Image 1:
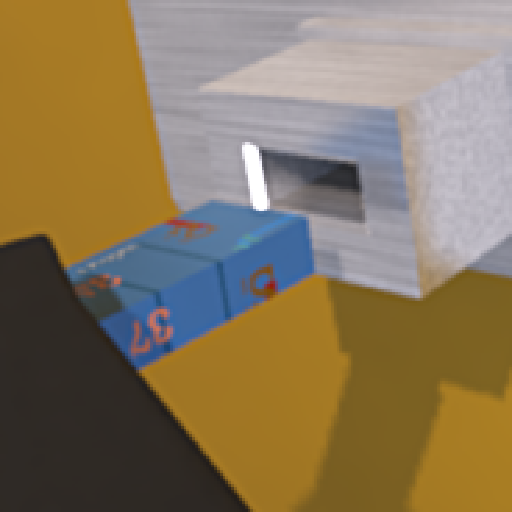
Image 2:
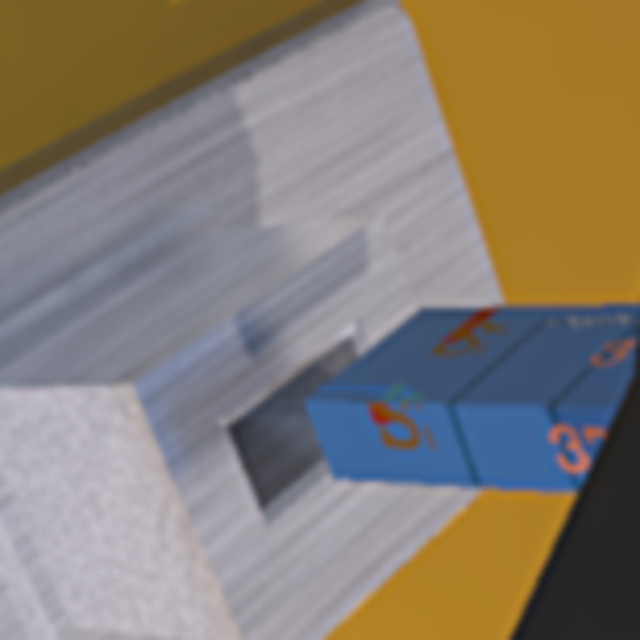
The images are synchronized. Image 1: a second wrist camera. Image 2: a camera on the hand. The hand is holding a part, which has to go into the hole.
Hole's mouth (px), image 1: (304, 188)
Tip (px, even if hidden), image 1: (264, 234)
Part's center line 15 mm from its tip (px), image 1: (174, 280)
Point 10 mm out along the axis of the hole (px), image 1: (250, 218)
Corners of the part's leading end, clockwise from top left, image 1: (216, 202), (307, 217), (314, 267), (224, 249)
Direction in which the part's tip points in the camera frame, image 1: [0.79, -0.38, 0.48]
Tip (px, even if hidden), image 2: (374, 391)
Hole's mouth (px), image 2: (314, 419)
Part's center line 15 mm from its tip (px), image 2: (523, 393)
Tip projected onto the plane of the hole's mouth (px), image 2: (301, 393)
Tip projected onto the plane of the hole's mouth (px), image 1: (309, 208)
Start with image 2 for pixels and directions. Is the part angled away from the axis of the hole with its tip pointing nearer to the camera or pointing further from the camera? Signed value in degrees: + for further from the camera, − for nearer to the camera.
-1
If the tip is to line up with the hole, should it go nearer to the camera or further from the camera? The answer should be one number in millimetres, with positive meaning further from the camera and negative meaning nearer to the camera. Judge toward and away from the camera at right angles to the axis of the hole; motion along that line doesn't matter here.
1
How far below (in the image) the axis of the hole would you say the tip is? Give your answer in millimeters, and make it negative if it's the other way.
-2
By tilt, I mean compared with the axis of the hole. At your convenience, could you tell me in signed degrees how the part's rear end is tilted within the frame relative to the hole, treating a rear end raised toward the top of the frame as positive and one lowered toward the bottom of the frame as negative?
-2°
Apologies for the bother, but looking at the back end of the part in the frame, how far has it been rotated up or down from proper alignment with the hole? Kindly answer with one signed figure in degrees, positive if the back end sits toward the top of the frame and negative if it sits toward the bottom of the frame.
-2°
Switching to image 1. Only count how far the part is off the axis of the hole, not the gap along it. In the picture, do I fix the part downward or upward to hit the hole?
Fix it upward in the picture.
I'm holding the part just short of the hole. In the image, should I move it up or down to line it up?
up
